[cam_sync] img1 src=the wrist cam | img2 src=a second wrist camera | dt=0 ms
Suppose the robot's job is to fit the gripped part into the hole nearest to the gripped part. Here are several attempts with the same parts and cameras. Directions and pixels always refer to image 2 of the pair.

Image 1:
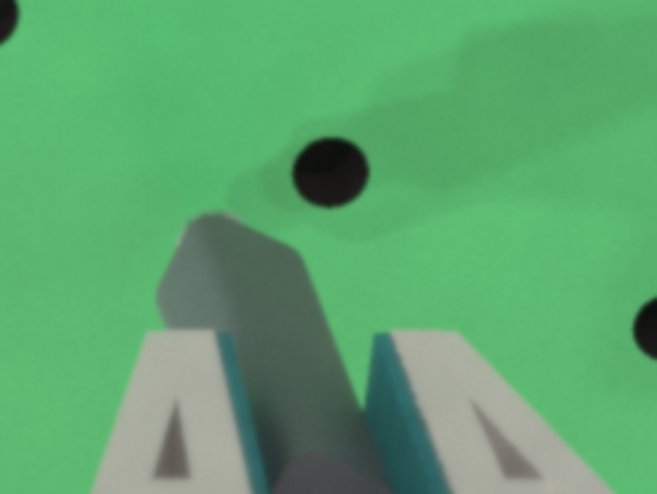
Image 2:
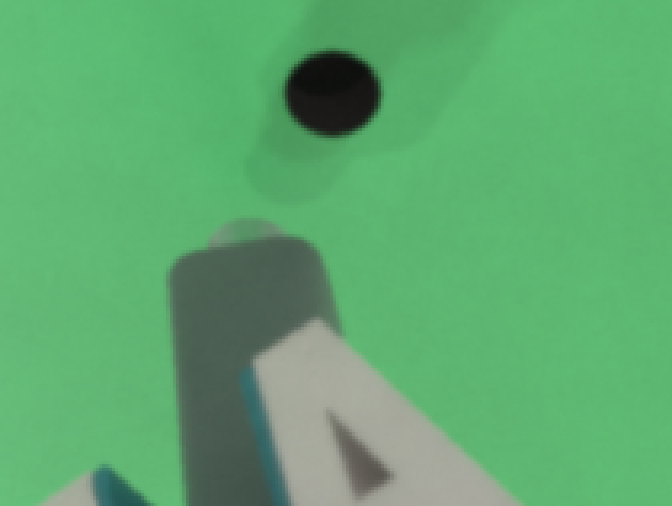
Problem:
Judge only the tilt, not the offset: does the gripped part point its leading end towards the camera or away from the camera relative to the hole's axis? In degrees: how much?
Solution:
5° away
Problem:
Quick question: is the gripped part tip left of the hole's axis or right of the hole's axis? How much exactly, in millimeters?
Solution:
8.2 mm left
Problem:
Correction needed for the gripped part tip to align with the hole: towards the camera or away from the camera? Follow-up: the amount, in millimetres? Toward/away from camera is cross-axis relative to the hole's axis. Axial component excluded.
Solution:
9.6 mm towards
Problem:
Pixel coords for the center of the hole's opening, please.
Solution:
(332, 94)

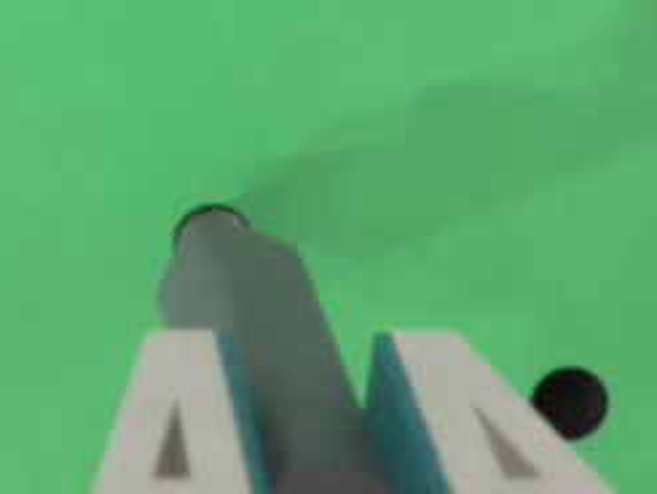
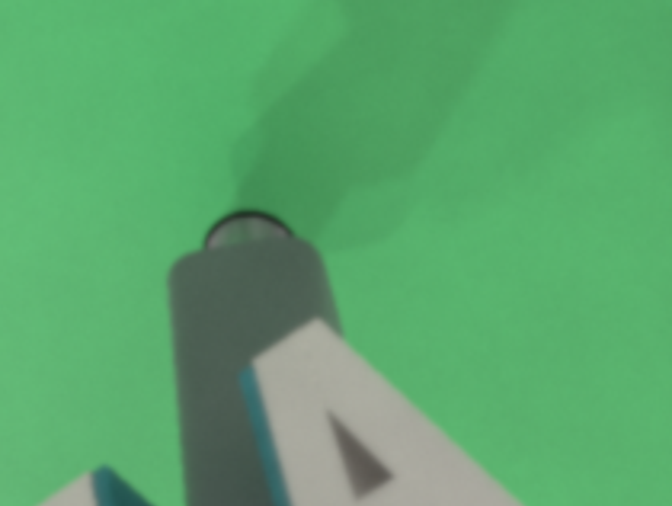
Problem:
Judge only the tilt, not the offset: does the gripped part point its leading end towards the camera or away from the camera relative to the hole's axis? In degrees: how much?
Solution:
0°
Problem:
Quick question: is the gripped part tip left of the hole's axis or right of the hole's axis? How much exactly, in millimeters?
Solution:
0.0 mm
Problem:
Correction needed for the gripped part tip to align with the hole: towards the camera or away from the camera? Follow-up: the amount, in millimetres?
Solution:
0.0 mm
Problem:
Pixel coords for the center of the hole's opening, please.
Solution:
(251, 255)
